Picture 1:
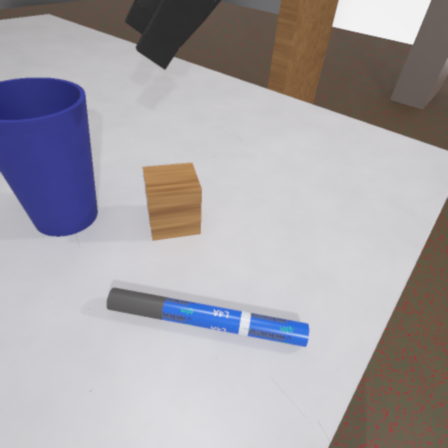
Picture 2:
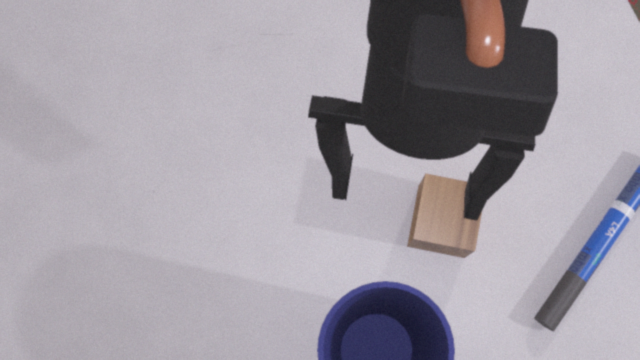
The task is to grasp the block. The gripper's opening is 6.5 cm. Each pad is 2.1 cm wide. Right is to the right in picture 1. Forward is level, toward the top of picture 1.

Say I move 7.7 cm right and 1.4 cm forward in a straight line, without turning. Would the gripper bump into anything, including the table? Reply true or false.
false
